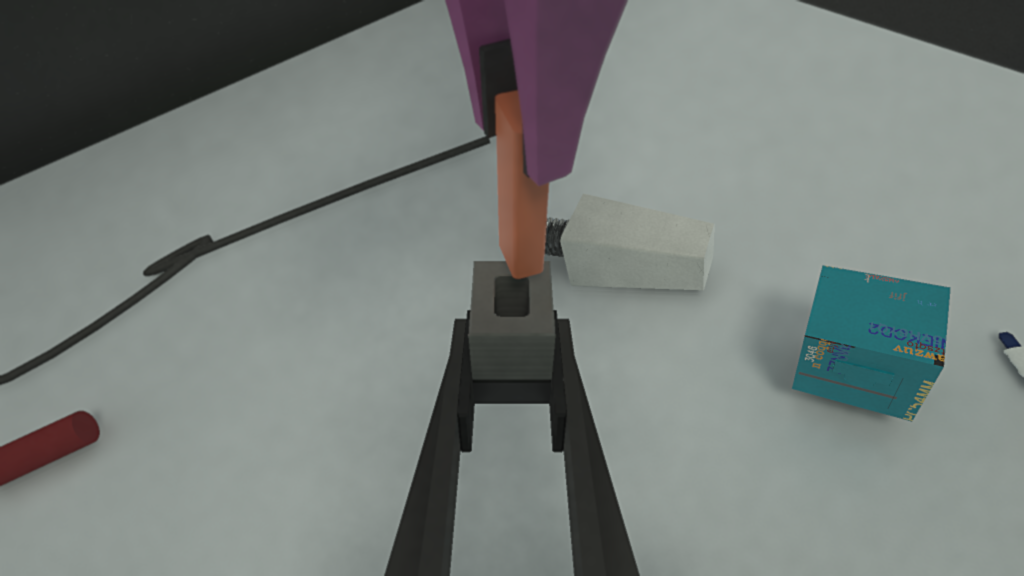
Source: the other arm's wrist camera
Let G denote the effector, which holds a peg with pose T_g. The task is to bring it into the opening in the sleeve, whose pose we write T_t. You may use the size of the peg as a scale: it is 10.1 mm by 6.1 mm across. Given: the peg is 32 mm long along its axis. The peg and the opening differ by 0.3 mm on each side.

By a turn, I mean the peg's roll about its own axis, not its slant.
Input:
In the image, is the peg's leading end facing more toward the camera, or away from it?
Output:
away
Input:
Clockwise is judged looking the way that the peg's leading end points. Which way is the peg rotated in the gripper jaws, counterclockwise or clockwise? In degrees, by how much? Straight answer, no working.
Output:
clockwise, 11°
